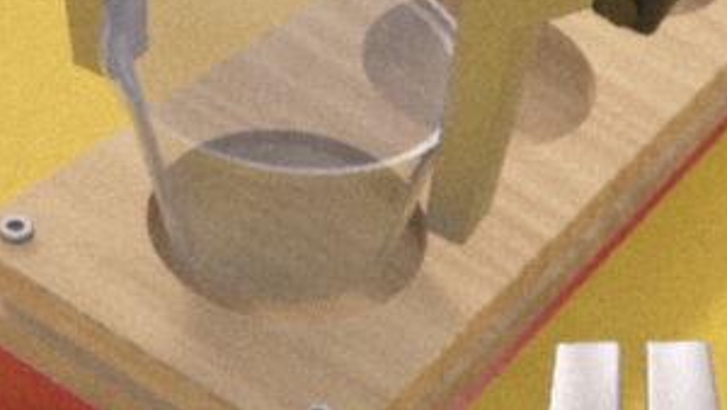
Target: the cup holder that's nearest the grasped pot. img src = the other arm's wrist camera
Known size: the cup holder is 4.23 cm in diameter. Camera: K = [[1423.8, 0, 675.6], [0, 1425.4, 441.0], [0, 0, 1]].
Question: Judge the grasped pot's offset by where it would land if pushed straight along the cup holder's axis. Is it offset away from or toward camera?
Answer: Toward
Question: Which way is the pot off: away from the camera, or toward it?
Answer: toward
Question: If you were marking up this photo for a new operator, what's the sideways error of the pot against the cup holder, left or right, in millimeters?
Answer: Left, 1 mm
